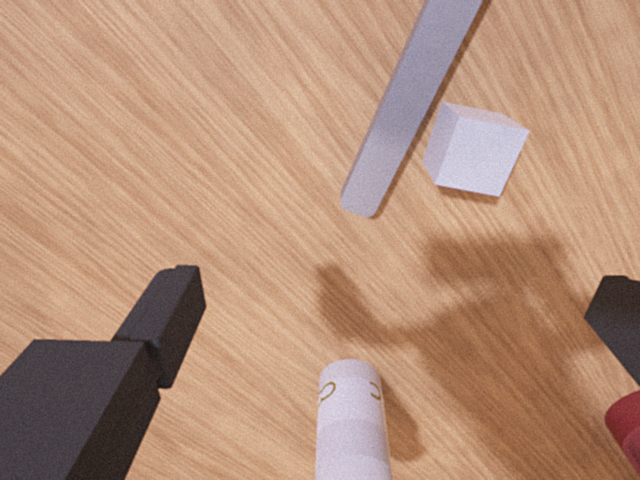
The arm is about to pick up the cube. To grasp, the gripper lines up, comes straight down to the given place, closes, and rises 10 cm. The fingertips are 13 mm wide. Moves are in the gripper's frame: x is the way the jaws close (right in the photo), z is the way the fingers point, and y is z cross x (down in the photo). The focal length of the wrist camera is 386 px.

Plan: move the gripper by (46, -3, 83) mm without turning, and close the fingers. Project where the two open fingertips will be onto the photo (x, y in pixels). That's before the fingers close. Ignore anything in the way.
(353, 174) and (594, 178)

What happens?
It's held firmly, and lifts cleanly.

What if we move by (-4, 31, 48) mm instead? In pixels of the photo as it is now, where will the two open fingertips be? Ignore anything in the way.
(238, 275) and (492, 281)

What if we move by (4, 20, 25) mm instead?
(243, 287) and (544, 294)

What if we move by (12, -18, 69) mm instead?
(273, 150) and (540, 154)

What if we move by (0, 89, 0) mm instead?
(236, 461) and (510, 471)

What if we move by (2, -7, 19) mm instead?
(222, 232) and (570, 240)

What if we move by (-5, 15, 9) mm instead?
(204, 305) and (544, 314)

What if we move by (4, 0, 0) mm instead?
(217, 287) and (606, 297)

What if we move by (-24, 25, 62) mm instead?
(199, 245) and (439, 250)
